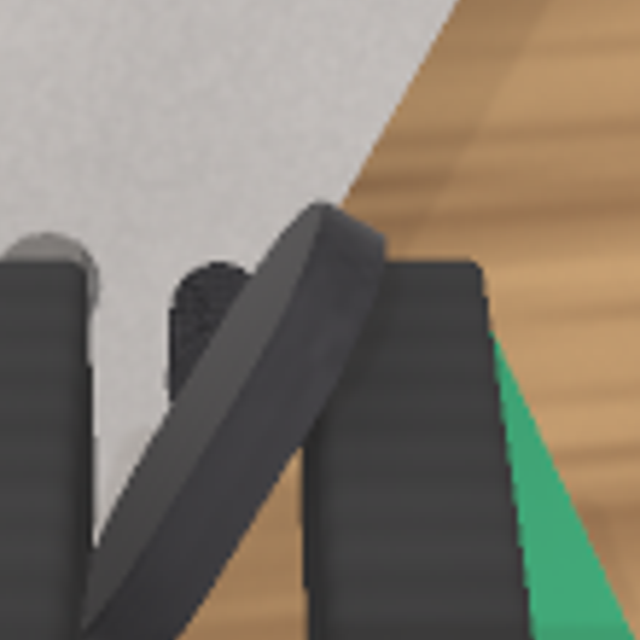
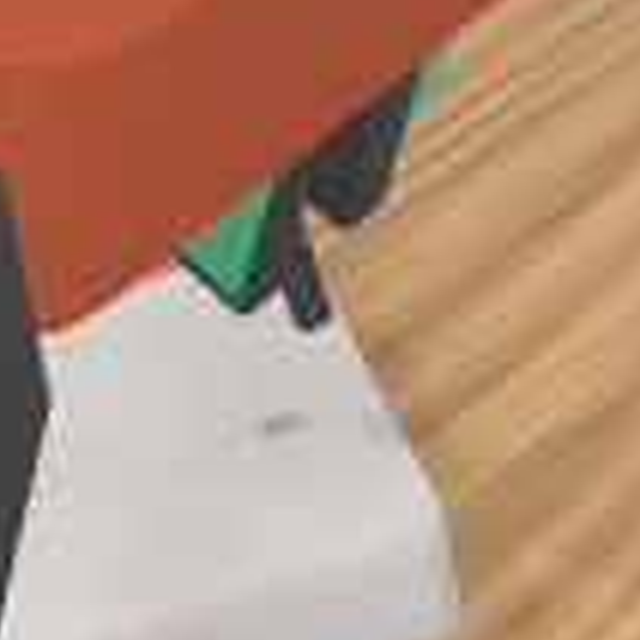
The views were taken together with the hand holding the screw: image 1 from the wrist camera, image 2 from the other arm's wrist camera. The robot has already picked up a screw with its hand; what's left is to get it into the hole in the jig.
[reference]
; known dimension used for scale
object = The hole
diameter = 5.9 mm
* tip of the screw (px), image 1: [219, 307]
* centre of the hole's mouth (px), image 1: [46, 288]
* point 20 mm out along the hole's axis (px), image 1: [85, 368]
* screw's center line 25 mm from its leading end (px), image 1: [224, 460]
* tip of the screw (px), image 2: [314, 319]
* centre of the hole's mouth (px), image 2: [283, 422]
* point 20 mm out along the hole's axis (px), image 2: [249, 269]
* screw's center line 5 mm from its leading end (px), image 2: [302, 285]
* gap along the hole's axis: 9.5 mm
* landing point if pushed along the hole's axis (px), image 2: [329, 389]
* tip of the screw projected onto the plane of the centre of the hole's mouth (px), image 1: [190, 275]
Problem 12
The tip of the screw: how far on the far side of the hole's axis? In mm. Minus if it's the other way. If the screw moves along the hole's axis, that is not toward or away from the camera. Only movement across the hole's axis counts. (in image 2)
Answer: +5.1
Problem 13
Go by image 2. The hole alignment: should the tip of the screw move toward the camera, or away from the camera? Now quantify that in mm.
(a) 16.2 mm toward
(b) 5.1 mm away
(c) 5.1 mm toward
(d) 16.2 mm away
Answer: c
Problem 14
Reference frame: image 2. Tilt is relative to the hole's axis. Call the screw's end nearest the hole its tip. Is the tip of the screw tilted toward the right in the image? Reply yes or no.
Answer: yes
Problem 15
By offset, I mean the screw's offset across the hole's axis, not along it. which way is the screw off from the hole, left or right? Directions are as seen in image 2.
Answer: right
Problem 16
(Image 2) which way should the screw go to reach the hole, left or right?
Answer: left
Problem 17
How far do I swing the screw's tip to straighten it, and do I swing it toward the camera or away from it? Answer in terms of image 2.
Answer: 8°, toward the camera
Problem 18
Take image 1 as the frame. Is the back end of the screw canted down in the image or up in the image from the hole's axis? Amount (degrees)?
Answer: down, 3°
